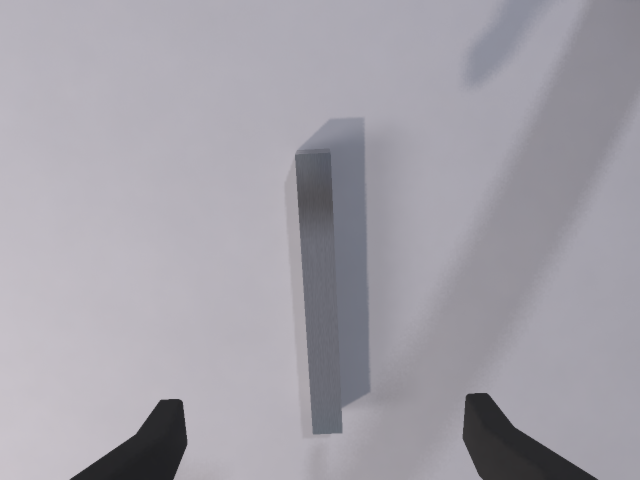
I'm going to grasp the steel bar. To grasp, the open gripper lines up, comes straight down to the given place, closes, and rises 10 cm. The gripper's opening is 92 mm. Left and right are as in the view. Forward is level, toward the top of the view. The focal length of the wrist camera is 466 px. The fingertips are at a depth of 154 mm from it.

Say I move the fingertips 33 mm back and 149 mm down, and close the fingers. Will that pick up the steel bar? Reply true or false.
true
